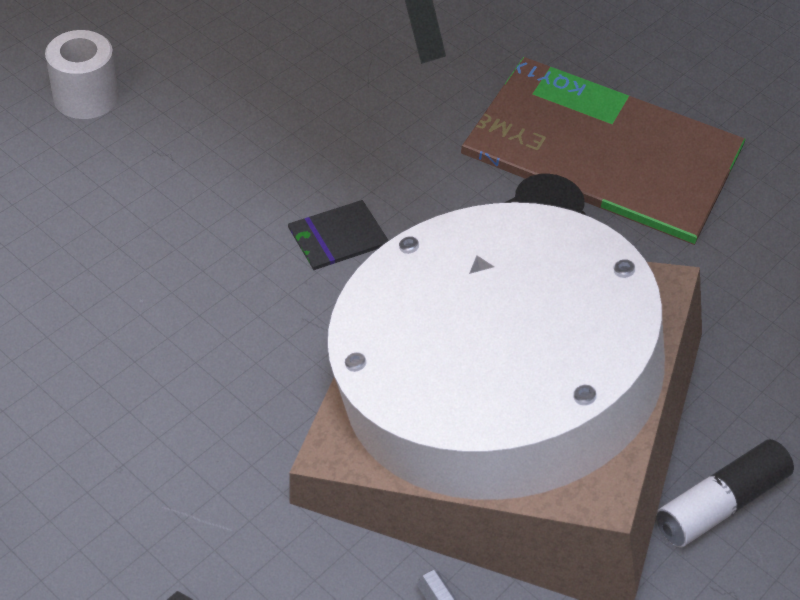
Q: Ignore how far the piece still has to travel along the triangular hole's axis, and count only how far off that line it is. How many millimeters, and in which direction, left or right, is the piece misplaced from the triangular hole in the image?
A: 1.8 mm, left
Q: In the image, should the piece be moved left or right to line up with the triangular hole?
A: Right
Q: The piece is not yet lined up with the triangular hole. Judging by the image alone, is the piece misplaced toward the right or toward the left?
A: Toward the left
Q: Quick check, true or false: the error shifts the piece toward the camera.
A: True
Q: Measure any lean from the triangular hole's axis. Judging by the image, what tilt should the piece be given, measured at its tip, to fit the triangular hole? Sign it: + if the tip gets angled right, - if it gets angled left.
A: -2°
